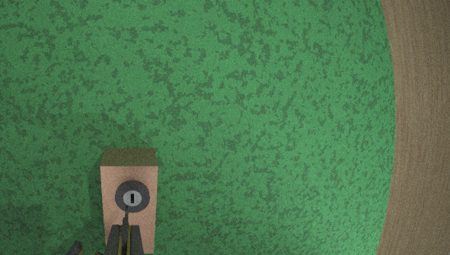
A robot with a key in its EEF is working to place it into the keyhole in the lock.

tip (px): (127, 206)
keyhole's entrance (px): (132, 198)
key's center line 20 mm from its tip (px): (126, 225)
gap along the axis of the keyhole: 11.7 mm
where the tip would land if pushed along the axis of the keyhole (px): (127, 197)
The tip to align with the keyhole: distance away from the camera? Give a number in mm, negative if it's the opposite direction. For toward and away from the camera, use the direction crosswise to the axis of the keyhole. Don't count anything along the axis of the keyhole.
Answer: +0.3
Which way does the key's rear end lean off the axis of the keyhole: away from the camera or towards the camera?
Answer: away
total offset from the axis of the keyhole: 3.6 mm
